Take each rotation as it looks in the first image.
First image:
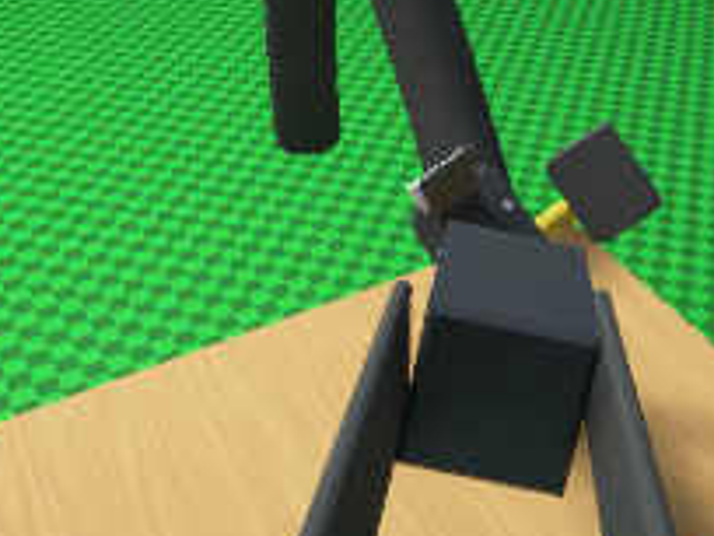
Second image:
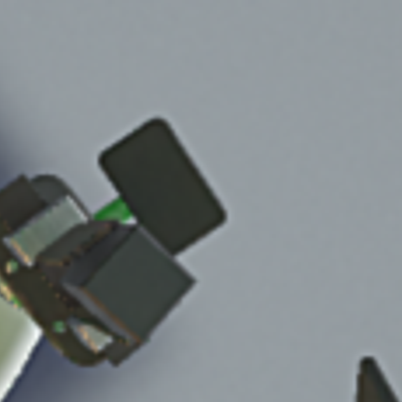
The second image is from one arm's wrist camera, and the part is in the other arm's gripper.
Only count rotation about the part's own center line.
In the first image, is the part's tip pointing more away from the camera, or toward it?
away
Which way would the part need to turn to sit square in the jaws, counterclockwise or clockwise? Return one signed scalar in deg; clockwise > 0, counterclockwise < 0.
-10
